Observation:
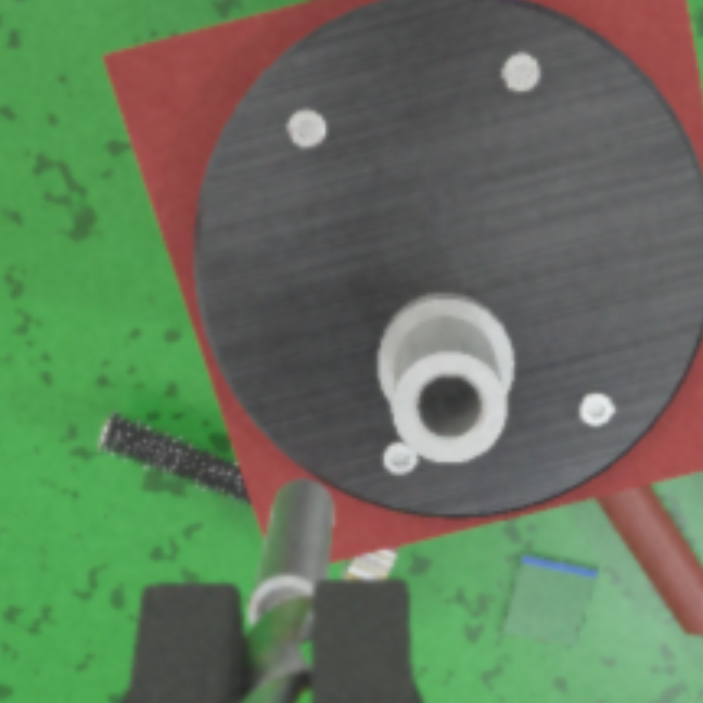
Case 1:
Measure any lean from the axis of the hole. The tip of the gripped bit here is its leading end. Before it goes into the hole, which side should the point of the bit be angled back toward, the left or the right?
It should be angled back toward the right.
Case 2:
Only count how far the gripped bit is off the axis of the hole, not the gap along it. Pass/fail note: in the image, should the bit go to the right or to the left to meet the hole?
To the right
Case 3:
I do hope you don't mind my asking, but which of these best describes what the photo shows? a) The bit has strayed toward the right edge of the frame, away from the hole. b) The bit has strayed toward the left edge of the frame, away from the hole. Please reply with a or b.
b
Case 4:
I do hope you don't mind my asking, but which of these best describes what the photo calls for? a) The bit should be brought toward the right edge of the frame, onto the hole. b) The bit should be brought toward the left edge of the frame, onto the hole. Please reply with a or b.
a
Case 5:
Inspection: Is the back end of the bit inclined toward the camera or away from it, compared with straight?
The back end is inclined 4° toward the camera.
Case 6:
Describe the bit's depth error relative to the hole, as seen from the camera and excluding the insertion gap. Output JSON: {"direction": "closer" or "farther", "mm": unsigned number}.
{"direction": "farther", "mm": 9.7}
